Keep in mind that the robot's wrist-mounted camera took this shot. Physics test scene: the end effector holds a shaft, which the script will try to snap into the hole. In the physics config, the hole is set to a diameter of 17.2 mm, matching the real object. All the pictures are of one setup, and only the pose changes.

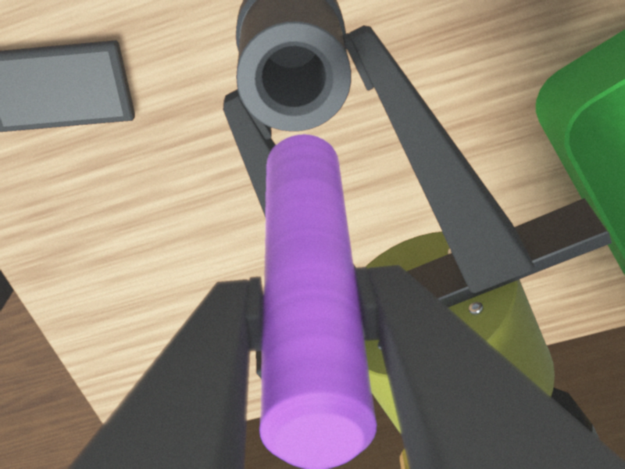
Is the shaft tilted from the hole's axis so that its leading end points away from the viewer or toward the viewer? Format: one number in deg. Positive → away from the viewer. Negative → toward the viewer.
-1.9

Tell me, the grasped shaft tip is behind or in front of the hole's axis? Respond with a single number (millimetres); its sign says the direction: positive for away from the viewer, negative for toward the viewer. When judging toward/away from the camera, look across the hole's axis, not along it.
8.2
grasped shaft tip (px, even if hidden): (302, 161)
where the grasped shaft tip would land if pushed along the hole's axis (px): (298, 108)

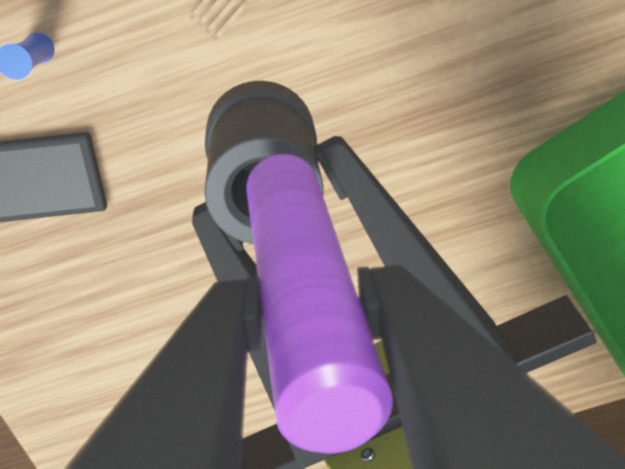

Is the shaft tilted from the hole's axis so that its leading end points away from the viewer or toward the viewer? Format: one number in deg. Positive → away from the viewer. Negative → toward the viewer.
0.0

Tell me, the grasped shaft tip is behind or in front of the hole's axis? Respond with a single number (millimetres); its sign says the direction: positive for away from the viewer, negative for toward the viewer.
-7.1
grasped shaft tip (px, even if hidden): (281, 183)
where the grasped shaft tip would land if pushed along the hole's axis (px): (279, 167)

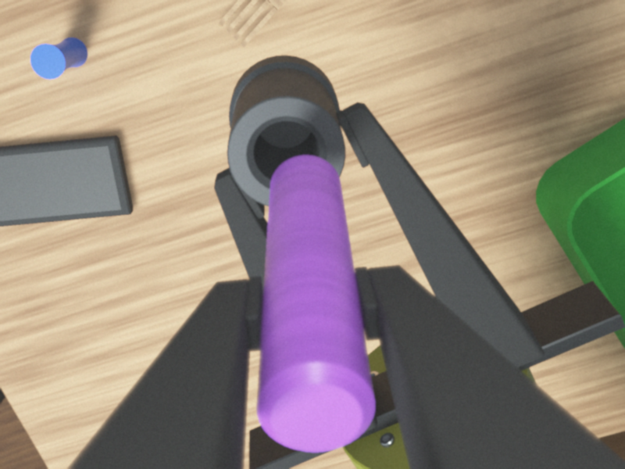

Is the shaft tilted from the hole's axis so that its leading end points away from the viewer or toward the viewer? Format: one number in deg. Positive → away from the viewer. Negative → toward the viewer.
-2.6

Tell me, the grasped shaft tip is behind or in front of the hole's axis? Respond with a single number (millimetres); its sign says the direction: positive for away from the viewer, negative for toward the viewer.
2.7
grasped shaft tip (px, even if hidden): (305, 184)
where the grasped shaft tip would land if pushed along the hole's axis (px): (303, 163)

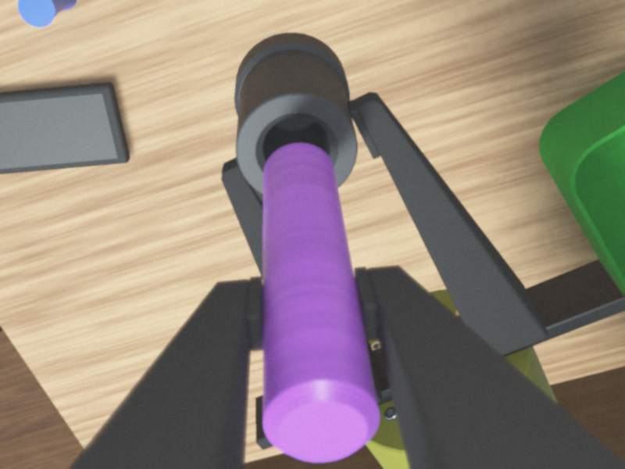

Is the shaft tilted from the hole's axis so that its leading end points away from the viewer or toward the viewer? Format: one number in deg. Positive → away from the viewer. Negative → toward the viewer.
0.0

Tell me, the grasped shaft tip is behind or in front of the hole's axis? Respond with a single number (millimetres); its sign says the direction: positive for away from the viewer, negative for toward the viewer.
0.0
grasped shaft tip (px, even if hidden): (298, 171)
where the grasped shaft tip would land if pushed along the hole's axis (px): (297, 151)

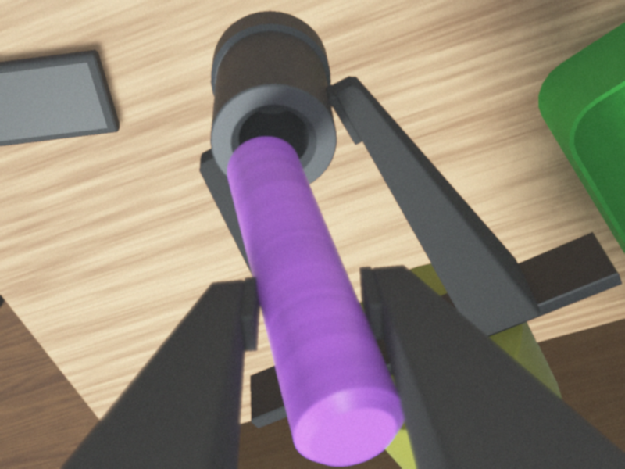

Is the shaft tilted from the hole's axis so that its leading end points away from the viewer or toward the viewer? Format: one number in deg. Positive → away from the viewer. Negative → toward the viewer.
1.3

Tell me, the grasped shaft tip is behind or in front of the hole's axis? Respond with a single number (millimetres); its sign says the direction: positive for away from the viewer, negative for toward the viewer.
1.3
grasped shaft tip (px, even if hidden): (262, 164)
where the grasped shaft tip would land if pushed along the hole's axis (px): (261, 148)

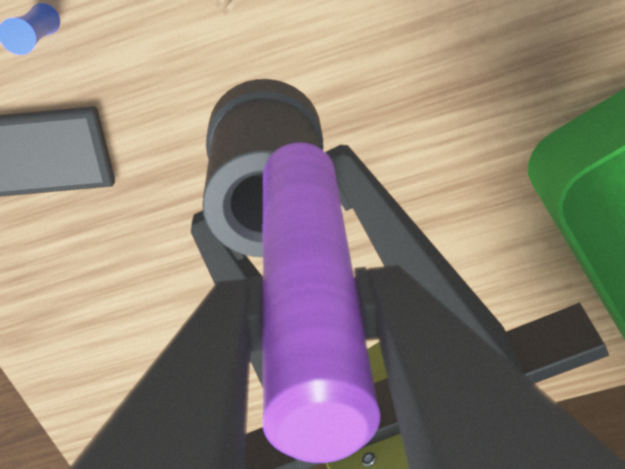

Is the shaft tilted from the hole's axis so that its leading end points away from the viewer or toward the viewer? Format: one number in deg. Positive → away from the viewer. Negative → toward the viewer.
0.0

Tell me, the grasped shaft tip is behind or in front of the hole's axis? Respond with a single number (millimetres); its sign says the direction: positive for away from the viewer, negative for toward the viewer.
-9.8
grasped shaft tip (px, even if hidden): (298, 171)
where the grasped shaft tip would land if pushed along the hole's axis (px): (298, 171)

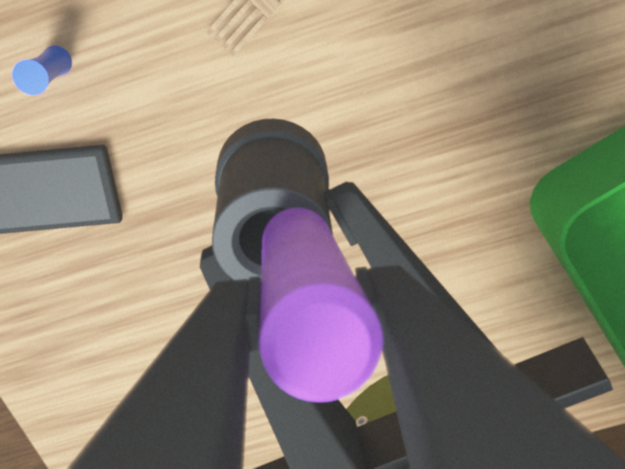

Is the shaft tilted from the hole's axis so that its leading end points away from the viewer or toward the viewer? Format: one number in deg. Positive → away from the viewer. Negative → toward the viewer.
20.2

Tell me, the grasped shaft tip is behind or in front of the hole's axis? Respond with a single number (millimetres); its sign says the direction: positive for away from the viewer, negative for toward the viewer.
-1.9
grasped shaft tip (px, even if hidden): (296, 240)
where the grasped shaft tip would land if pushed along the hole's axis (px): (296, 235)

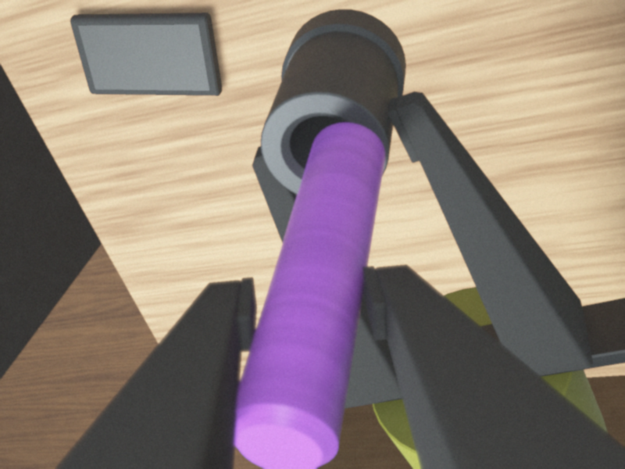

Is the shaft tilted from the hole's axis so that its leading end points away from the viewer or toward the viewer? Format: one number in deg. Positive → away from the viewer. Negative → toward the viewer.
-0.9

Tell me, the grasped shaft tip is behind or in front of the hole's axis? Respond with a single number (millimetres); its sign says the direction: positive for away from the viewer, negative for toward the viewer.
-3.0
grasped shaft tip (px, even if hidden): (349, 149)
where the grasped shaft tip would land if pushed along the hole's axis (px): (350, 146)
